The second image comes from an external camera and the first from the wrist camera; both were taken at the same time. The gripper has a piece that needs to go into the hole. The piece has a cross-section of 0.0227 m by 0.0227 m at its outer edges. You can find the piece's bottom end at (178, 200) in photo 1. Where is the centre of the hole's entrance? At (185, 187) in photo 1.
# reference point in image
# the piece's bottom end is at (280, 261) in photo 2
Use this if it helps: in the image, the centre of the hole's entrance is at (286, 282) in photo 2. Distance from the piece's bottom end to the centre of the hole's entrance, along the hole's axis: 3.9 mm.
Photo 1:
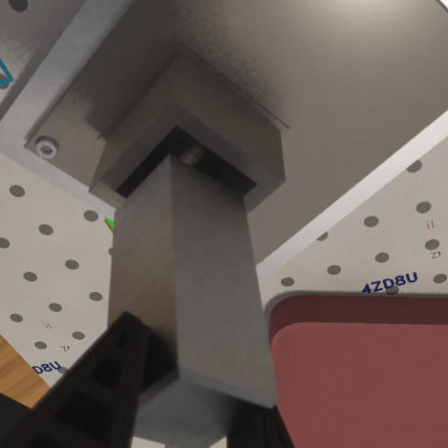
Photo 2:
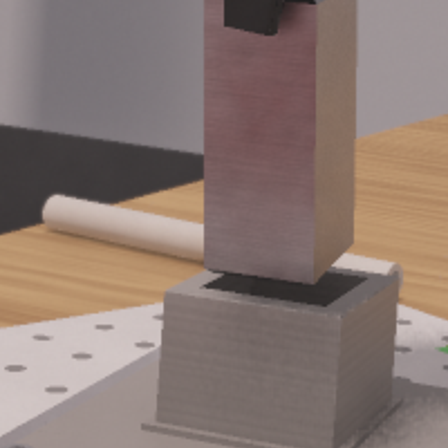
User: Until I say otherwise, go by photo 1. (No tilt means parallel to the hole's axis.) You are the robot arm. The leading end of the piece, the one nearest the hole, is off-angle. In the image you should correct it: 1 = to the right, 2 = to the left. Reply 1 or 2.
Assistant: 1
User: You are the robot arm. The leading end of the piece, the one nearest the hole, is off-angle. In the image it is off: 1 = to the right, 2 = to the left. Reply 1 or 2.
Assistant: 2
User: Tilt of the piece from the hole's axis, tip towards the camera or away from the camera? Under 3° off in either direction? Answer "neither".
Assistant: towards
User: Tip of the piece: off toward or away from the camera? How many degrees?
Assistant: Toward, 5°
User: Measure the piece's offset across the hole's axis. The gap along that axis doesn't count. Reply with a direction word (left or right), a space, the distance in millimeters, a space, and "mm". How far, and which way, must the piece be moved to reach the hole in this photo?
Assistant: right 1.3 mm
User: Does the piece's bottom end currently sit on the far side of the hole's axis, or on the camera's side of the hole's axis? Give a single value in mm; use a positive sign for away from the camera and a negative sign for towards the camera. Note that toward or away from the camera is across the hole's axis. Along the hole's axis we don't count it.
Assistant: 1.3
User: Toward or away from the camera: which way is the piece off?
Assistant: Away from the camera
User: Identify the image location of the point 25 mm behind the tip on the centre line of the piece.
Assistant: (183, 279)
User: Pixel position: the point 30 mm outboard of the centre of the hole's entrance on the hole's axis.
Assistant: (174, 271)
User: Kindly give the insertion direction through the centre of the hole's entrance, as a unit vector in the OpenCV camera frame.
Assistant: [0.01, -0.59, 0.80]
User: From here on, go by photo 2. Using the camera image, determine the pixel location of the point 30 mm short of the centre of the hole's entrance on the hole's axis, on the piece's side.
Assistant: (297, 131)
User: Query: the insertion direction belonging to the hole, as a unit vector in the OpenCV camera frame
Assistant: [-0.07, 1.00, 0.02]
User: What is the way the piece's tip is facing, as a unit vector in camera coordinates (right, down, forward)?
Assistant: [-0.02, 0.99, 0.17]
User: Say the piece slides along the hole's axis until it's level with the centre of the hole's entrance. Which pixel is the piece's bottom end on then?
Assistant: (279, 280)
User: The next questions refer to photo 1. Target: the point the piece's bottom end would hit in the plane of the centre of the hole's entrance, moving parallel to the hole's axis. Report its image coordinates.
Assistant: (180, 191)
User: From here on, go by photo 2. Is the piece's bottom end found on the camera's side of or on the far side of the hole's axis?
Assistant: far side
